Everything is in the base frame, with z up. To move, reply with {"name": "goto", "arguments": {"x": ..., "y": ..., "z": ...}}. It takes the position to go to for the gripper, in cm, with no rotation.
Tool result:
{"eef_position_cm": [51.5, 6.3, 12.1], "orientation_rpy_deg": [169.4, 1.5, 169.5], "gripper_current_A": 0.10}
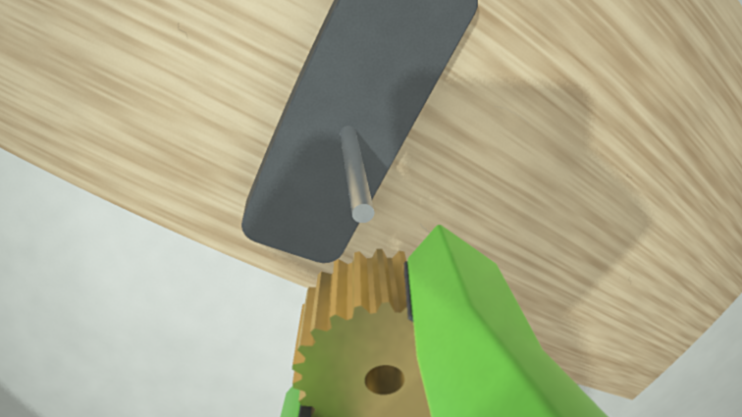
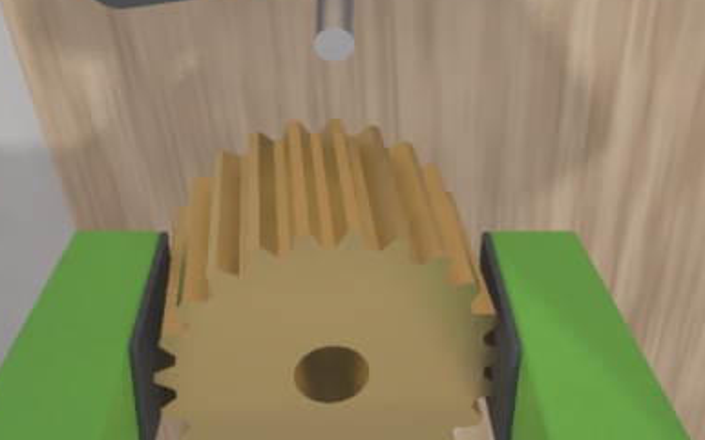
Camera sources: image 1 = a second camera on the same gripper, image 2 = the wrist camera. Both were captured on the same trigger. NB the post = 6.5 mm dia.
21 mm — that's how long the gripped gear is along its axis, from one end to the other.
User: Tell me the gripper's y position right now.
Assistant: 6.3 cm
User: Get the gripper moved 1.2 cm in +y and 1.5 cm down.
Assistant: {"name": "goto", "arguments": {"x": 51.5, "y": 7.5, "z": 10.6}}
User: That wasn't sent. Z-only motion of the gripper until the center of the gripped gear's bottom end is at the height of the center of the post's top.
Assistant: {"name": "goto", "arguments": {"x": 51.5, "y": 6.3, "z": 7.8}}
